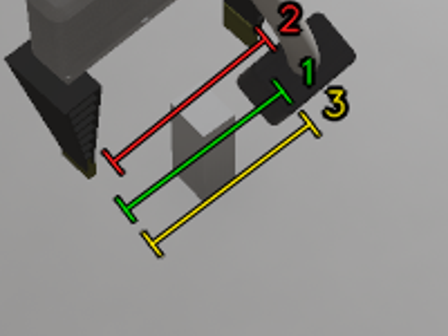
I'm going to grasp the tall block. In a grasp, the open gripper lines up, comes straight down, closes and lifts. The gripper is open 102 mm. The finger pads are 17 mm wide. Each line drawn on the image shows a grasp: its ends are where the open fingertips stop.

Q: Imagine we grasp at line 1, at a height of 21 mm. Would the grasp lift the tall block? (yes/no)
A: yes
